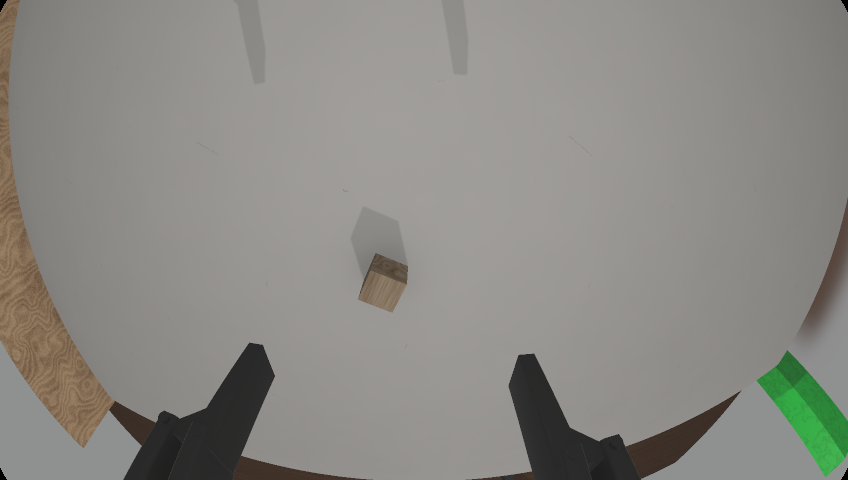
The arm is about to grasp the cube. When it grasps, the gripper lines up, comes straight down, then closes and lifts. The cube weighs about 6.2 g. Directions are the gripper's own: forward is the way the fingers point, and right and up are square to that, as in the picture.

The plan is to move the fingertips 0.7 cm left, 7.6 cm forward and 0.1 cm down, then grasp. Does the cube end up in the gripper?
Yes

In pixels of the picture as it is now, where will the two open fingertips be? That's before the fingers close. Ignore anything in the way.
(307, 272) and (469, 277)

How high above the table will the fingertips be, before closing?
1.1 cm
